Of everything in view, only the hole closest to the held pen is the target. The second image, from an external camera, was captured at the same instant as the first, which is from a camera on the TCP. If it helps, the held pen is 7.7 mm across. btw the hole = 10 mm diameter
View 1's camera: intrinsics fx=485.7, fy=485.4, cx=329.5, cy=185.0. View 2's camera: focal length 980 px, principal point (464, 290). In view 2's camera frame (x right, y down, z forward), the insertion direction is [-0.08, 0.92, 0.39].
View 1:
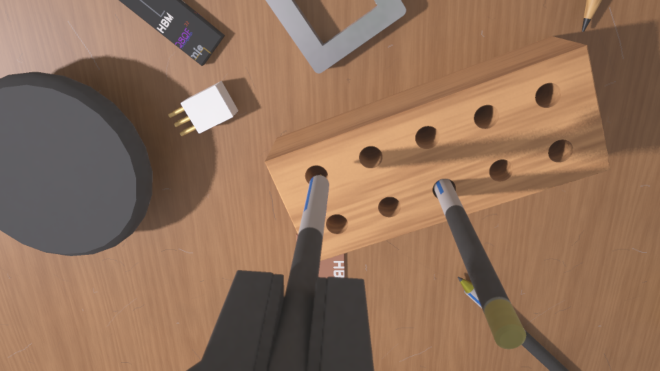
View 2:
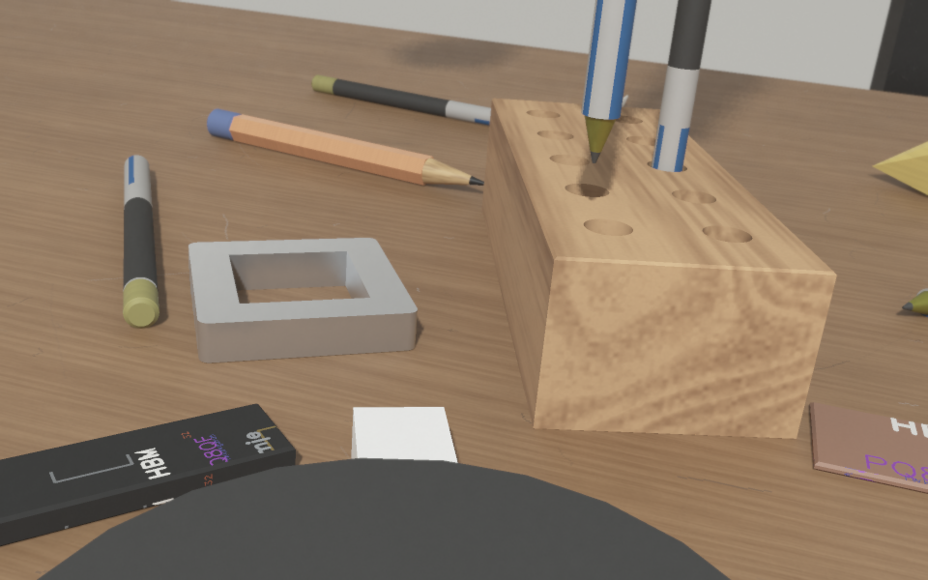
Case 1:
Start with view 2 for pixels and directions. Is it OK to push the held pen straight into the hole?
No. Shift the held pen 5 mm to the right and 3 mm nearer to the camera. Then push it straight in.
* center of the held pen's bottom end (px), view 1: (320, 175)
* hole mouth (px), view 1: (316, 176)
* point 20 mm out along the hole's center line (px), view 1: (313, 194)
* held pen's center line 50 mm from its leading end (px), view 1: (311, 233)
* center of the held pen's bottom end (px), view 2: (594, 162)
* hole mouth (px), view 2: (608, 227)
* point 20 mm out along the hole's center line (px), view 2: (622, 130)
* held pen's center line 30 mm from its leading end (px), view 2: (615, 9)
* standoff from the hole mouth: 12 mm
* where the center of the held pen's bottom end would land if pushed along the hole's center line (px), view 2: (586, 219)
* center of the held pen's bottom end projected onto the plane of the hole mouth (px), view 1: (322, 165)
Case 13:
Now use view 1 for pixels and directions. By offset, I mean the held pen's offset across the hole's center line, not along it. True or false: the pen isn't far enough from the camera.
True
